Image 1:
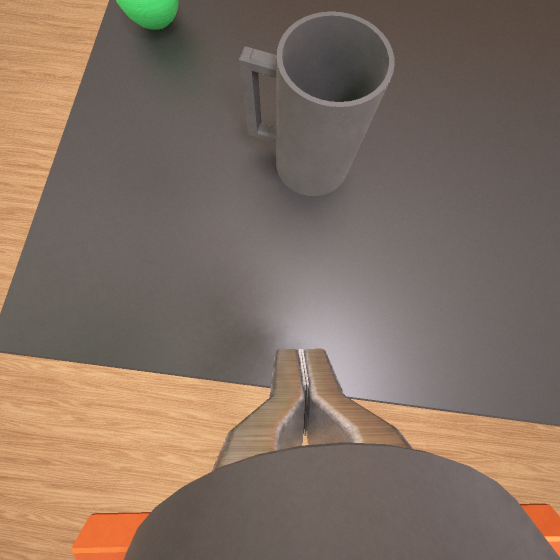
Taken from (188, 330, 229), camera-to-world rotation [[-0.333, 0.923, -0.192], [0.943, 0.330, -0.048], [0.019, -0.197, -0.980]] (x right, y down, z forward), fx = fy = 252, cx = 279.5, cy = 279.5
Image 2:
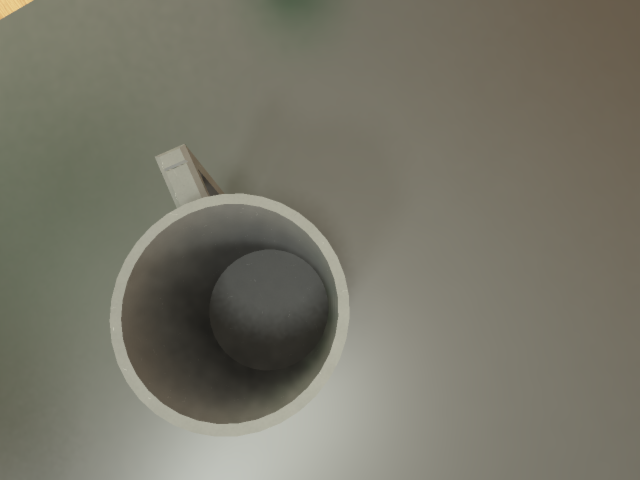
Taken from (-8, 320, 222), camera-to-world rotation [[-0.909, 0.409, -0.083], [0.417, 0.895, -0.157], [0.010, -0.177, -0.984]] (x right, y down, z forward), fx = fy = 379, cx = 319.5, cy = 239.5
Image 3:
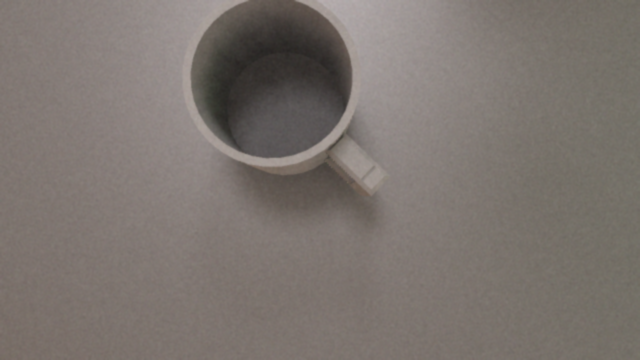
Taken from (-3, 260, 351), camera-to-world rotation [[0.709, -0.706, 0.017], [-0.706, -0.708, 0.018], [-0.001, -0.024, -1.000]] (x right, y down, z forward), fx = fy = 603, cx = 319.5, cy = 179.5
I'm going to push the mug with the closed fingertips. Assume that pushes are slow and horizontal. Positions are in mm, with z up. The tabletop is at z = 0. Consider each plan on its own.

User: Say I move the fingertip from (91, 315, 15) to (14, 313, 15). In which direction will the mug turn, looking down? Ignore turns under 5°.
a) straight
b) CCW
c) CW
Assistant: b

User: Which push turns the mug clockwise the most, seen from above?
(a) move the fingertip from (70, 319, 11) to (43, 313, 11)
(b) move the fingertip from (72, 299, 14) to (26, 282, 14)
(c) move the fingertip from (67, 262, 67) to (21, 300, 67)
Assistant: (b)

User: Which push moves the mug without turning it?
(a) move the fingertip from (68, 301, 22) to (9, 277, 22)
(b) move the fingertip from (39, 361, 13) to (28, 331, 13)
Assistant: (b)
